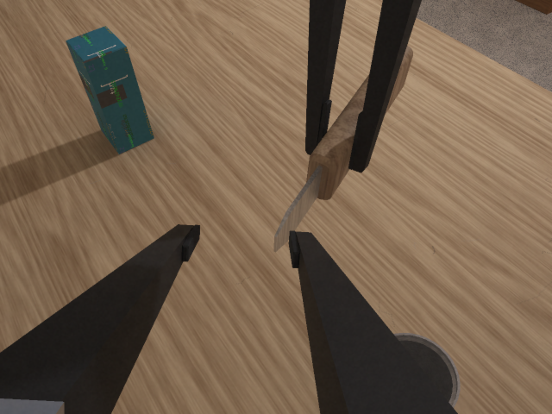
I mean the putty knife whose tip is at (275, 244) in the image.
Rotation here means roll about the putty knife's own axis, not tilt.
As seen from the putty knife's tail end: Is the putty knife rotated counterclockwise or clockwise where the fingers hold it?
Counterclockwise
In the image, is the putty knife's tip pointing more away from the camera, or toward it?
Toward
